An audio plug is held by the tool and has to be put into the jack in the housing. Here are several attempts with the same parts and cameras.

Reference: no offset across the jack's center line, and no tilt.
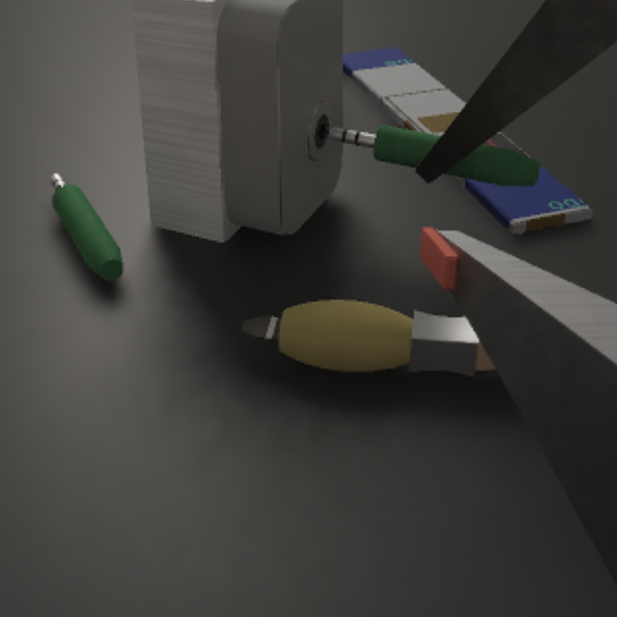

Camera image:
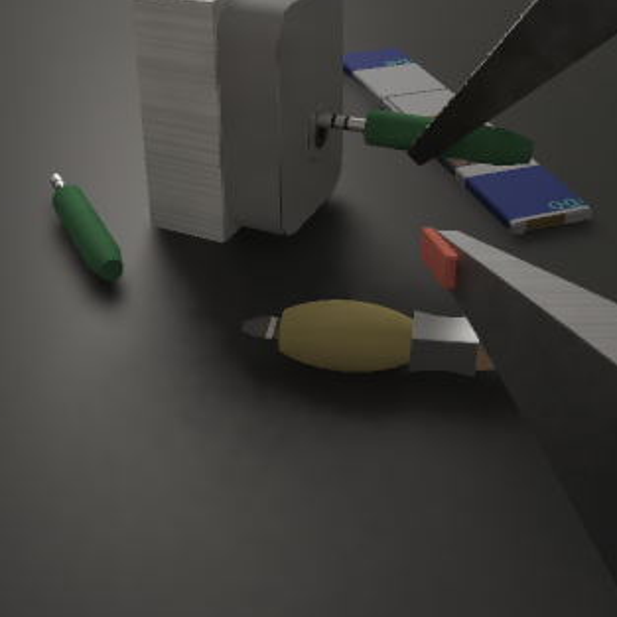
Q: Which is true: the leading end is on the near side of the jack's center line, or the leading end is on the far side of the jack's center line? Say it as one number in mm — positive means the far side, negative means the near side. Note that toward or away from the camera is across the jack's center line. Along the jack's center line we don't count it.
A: -4.7
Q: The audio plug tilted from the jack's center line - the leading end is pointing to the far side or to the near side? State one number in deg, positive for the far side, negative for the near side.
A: -2
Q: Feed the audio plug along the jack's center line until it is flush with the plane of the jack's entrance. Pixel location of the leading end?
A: x=317, y=119

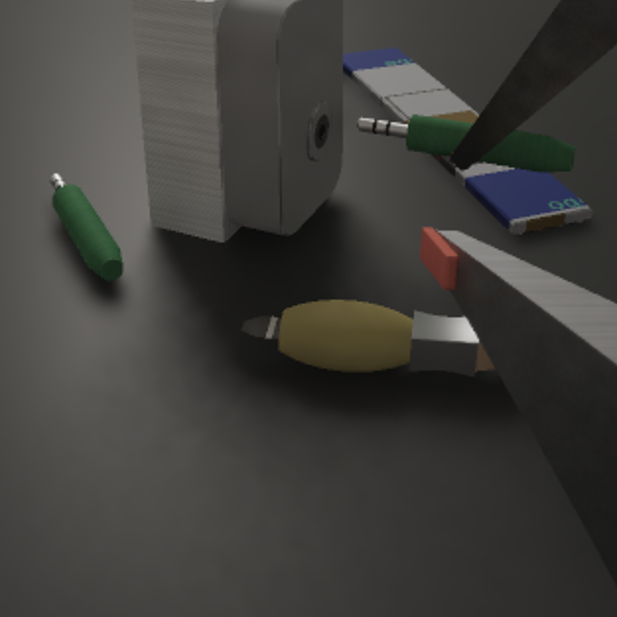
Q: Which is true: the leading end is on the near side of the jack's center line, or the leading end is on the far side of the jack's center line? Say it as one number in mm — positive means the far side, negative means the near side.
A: -1.7
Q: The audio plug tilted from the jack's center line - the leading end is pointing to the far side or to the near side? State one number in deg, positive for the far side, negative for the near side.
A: -2
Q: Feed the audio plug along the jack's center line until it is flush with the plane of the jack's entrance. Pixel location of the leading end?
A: x=321, y=117

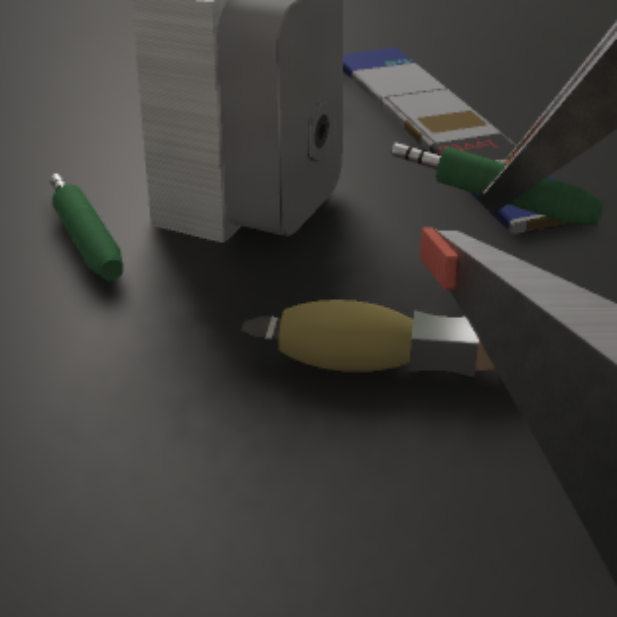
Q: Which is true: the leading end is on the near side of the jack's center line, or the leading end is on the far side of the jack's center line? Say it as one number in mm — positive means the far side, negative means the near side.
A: 0.4
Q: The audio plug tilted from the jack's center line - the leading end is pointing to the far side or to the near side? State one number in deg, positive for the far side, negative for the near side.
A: 3
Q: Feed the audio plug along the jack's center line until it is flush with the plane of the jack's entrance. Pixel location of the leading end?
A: x=321, y=135

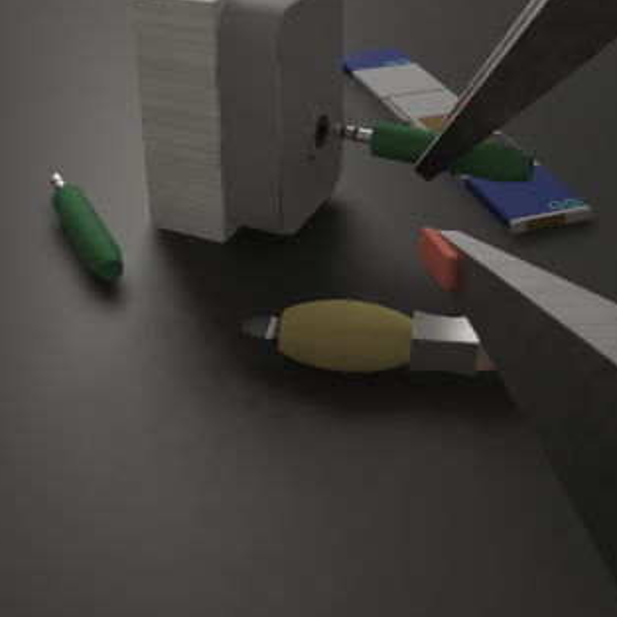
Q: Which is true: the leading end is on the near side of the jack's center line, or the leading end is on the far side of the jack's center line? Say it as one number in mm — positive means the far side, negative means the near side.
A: 1.7
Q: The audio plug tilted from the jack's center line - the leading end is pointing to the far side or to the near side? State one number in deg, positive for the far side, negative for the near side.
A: 6
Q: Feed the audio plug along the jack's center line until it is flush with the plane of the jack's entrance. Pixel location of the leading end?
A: x=324, y=128

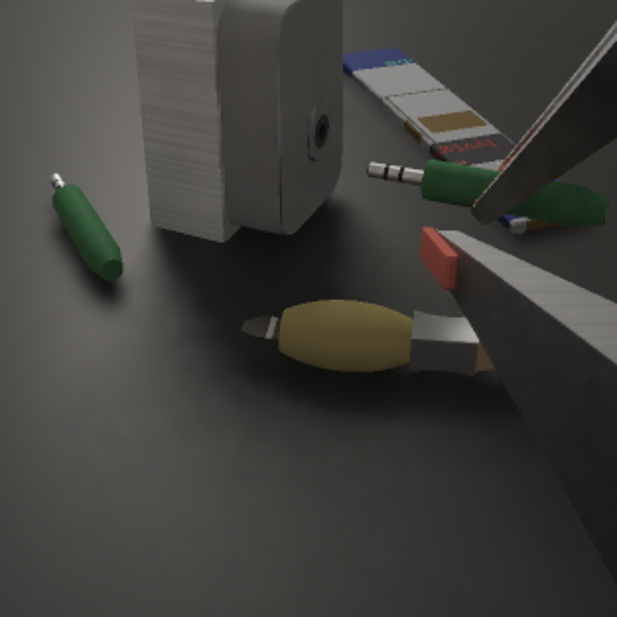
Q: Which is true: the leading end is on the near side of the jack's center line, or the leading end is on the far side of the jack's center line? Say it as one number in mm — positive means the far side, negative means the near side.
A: -24.5
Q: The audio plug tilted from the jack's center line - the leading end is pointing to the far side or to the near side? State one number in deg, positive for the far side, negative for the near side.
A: -1
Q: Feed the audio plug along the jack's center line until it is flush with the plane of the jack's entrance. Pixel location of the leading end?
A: x=279, y=151

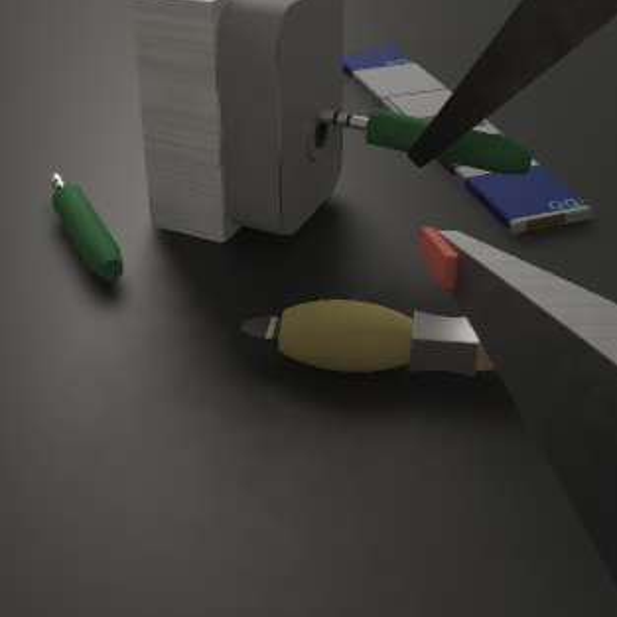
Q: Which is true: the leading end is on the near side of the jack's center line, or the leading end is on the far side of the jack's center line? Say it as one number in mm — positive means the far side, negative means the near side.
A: -4.0
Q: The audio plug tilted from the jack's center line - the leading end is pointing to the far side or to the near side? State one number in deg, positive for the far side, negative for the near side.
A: -3
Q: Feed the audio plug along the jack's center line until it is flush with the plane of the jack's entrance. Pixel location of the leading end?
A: x=318, y=114

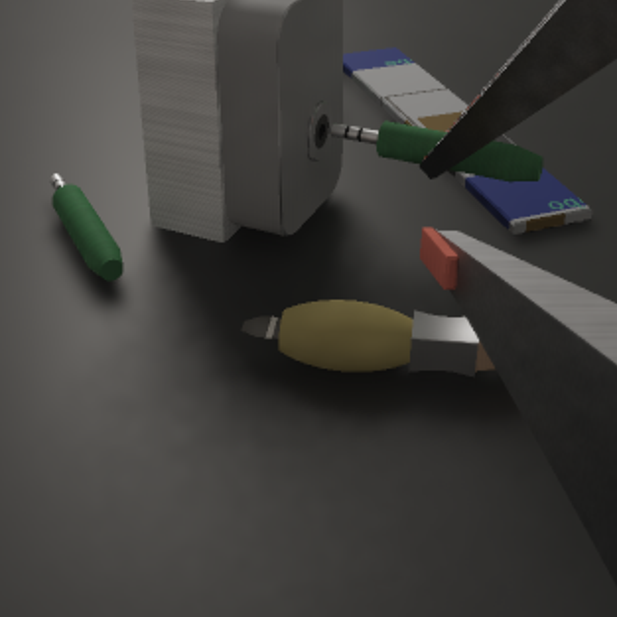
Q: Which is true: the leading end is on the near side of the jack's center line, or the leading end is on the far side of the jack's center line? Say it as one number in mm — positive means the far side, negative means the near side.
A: -0.5
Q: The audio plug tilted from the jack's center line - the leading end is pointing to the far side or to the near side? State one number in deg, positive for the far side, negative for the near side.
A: -1
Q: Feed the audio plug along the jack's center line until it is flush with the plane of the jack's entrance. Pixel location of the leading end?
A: x=321, y=127
